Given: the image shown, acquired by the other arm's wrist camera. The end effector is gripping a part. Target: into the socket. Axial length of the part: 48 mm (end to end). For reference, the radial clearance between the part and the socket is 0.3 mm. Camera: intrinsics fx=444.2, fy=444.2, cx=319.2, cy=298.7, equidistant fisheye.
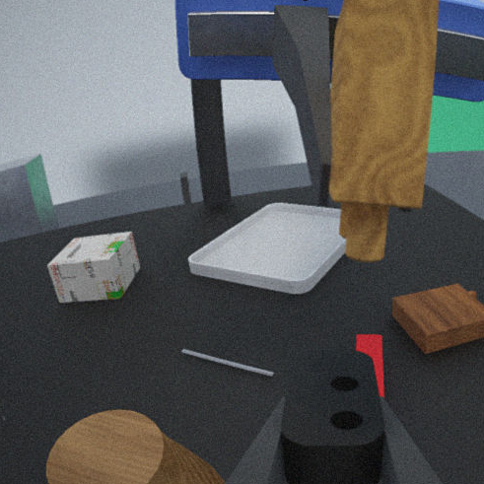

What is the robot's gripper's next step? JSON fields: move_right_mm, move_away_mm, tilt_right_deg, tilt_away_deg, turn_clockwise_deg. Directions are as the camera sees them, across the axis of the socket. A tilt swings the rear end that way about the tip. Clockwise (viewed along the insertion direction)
{"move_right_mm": -2.8, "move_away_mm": 5.9, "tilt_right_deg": -5, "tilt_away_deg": 0, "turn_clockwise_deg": 3}
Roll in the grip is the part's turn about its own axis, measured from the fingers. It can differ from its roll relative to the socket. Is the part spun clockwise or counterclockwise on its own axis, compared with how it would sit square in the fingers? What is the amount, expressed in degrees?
0°
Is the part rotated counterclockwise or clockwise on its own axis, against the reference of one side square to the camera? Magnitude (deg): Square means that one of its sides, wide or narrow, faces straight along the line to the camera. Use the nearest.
8° counterclockwise
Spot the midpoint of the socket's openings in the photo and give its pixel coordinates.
(345,400)
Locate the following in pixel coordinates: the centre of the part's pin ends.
(359,246)
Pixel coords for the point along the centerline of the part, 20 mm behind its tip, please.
(367,148)
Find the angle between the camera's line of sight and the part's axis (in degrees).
77
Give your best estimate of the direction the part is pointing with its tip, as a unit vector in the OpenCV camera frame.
[-0.07, 0.93, 0.35]
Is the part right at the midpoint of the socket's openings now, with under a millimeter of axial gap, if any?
no
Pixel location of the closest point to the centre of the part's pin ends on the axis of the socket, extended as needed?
(345,240)
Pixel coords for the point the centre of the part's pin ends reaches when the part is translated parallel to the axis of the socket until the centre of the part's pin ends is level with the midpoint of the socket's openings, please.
(356,414)
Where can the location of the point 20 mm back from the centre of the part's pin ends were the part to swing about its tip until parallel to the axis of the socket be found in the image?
(358,148)
